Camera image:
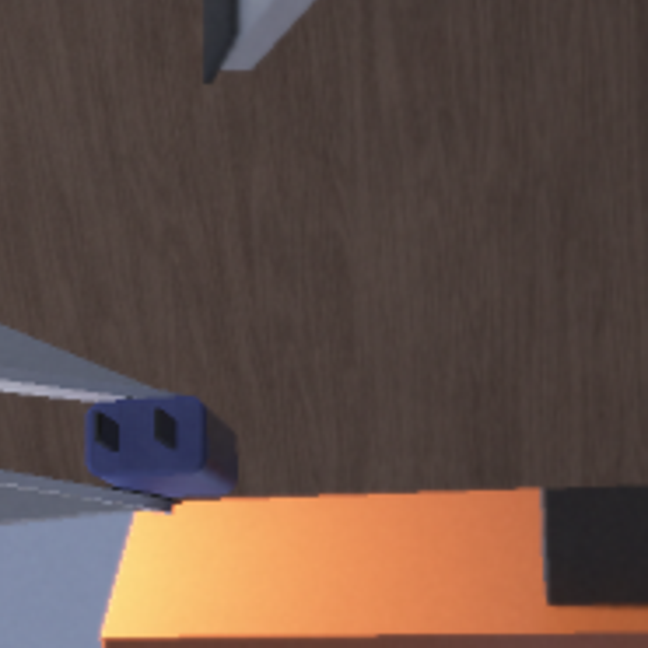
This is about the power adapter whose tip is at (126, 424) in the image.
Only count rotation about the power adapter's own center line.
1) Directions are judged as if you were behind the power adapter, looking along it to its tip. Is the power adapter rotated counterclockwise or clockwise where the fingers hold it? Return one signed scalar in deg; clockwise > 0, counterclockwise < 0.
13
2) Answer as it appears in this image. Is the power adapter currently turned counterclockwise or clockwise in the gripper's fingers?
counterclockwise
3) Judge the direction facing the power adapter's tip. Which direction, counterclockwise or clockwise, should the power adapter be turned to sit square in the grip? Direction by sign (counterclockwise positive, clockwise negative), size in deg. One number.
-13
